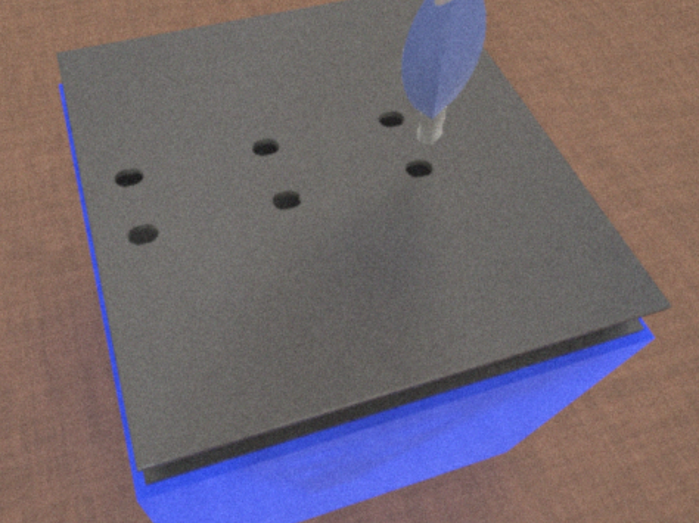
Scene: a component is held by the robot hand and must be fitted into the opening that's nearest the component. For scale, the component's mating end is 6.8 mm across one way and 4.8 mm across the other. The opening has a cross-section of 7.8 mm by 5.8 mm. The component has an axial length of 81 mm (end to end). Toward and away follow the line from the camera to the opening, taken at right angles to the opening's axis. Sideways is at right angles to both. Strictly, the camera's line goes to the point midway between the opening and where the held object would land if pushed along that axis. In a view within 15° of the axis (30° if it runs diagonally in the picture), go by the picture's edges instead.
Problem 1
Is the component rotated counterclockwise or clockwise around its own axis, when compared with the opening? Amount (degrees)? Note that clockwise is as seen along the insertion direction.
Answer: counterclockwise, 26.1°
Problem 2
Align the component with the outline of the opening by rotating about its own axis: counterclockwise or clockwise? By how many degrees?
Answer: clockwise, 26.1°
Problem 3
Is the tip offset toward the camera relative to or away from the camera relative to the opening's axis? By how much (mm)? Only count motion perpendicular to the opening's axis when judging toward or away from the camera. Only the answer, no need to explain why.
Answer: away, 1 mm
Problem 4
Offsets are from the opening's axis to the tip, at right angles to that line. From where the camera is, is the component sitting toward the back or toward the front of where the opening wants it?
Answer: back
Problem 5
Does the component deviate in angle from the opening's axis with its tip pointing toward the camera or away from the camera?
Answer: away
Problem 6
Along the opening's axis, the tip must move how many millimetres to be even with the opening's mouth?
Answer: 12 mm
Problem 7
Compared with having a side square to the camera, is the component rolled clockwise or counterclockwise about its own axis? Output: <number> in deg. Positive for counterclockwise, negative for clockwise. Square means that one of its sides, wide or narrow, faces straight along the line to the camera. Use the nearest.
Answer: -32.4
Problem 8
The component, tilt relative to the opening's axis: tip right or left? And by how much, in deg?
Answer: right, 6.2°
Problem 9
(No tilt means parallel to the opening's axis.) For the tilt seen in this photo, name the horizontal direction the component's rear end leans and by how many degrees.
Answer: Left, 6.2°
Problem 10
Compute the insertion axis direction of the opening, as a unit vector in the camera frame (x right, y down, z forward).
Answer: [-0.02, 0.55, 0.84]
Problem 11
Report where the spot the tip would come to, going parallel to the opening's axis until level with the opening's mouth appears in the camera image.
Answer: (419, 164)
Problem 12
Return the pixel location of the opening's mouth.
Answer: (419, 168)
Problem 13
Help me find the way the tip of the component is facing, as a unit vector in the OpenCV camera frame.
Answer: [0.13, 0.47, 0.87]
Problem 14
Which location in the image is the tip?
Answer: (429, 135)
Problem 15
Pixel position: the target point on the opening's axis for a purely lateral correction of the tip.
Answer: (429, 139)
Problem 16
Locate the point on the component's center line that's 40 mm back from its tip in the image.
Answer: (448, 16)
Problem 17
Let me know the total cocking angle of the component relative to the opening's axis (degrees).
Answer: 9.9°
